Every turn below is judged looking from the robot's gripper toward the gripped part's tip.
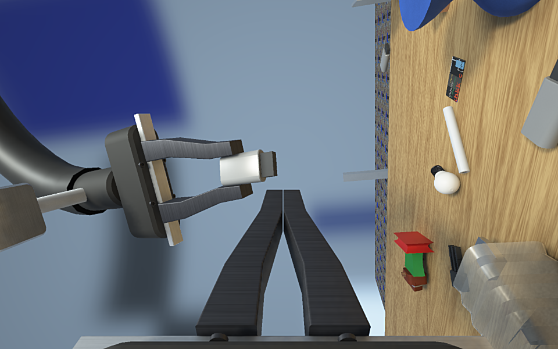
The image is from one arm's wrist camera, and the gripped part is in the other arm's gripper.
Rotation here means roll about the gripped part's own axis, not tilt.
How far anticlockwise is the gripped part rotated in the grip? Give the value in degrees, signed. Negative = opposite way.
15
